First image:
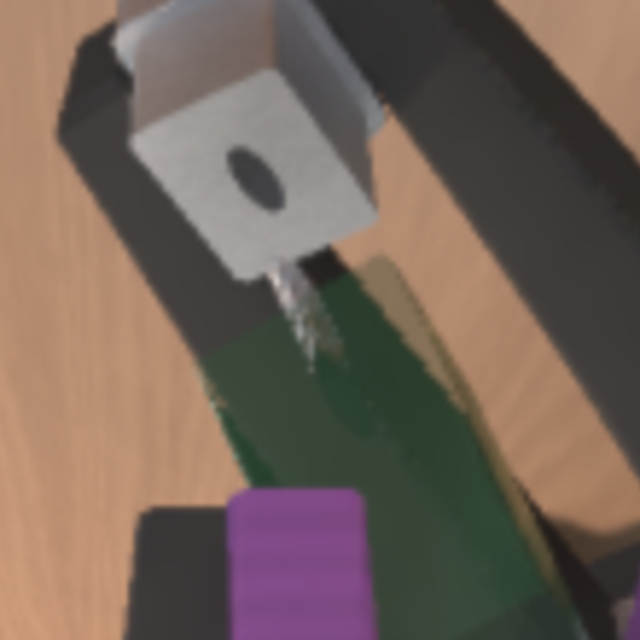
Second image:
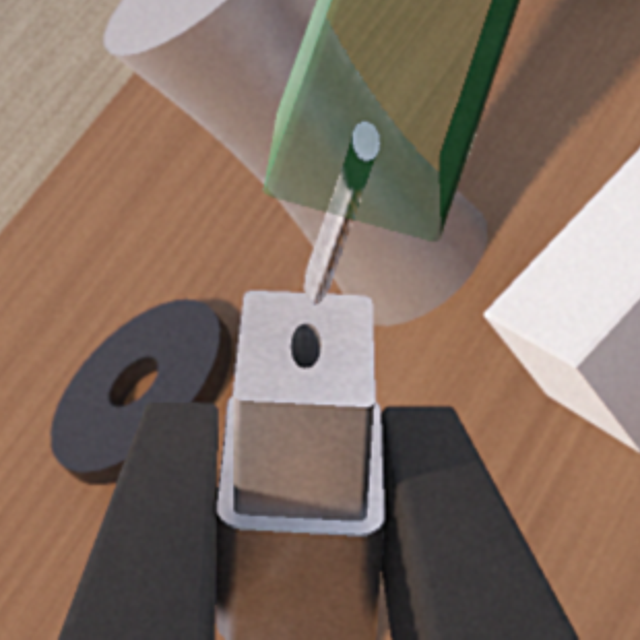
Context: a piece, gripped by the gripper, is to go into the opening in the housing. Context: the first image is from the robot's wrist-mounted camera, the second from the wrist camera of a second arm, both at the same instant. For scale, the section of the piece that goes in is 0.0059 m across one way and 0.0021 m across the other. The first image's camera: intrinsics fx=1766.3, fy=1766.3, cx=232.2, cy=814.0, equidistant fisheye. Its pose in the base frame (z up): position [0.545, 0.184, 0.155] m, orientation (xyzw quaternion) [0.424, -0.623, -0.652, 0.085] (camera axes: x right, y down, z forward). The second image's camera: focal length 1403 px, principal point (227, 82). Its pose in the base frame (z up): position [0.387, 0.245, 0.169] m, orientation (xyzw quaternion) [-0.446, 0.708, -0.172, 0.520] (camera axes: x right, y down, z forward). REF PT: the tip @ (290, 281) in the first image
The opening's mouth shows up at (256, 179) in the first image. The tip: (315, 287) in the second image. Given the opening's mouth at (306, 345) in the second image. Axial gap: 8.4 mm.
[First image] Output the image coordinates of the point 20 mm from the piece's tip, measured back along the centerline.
(376, 463)
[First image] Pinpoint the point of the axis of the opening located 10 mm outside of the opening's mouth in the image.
(259, 269)
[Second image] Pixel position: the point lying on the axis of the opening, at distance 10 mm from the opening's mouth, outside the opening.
(309, 249)
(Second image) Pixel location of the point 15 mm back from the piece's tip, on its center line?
(367, 136)
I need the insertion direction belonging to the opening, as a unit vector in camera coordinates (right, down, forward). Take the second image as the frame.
[0.00, 0.89, 0.45]
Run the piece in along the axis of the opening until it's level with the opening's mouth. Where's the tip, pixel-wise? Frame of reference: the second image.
(312, 368)
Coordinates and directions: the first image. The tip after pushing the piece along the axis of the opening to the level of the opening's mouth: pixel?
(286, 206)
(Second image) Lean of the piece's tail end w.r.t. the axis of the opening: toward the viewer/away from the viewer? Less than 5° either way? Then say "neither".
neither
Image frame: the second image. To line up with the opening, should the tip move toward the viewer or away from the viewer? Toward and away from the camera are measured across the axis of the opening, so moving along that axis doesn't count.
Away
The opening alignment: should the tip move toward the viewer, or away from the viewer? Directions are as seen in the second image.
Away
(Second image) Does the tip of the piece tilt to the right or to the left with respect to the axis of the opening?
Left
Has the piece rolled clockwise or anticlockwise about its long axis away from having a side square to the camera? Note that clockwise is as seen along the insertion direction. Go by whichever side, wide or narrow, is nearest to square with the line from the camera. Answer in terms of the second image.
Anticlockwise
